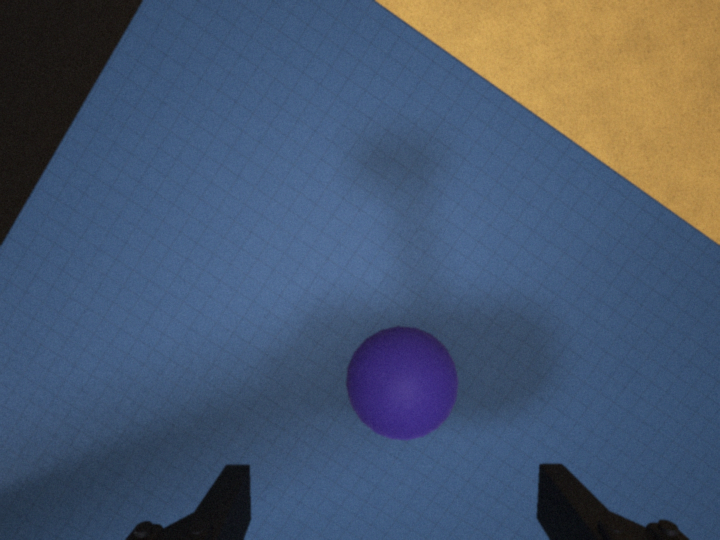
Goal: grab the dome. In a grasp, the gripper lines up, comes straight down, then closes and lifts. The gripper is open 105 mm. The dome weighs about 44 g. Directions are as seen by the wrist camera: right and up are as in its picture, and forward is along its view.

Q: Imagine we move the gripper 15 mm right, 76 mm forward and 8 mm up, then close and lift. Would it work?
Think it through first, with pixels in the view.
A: Open fingertips: (314, 404) and (505, 404)
Their height above the table: 20 mm
Way in: clear.
The fingers overlap it by 13 mm from their tips.
They meet a corner or a slope.
That's too steep for friction to hold.
Answer: No.

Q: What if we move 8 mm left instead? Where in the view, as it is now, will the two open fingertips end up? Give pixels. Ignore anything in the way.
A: (229, 492) and (516, 491)

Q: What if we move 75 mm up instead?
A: (251, 285) and (538, 286)
